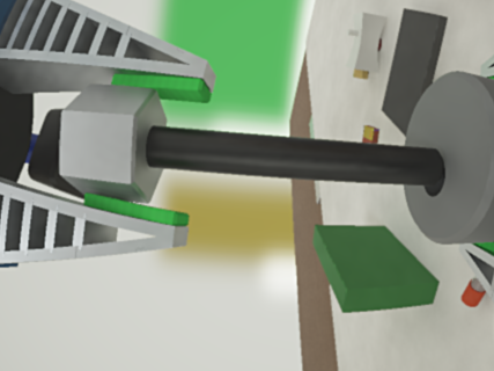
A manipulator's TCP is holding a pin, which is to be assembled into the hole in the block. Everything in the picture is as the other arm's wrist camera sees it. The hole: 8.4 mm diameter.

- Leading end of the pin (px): (438, 167)
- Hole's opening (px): (433, 175)
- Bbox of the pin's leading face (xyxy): [432, 155, 444, 179]
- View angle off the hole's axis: 58°
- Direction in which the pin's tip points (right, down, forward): [0.98, 0.08, 0.17]
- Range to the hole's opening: 6.7 cm

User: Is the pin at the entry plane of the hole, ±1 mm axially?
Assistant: Yes
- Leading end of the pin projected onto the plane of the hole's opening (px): (439, 167)

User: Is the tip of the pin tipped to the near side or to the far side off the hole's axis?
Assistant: Near side

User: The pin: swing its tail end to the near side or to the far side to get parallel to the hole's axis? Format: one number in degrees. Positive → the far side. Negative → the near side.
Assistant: -2

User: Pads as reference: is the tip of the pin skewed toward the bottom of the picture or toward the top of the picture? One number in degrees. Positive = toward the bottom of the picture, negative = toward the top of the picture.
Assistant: -4

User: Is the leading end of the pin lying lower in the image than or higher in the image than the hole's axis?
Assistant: Higher

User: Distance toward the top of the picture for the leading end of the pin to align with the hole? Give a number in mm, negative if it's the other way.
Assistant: -1.6

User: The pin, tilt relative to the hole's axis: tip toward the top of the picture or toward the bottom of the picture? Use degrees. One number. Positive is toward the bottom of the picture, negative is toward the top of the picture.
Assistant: -1

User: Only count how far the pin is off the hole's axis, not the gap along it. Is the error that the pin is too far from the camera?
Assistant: No

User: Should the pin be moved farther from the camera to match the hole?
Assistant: Yes
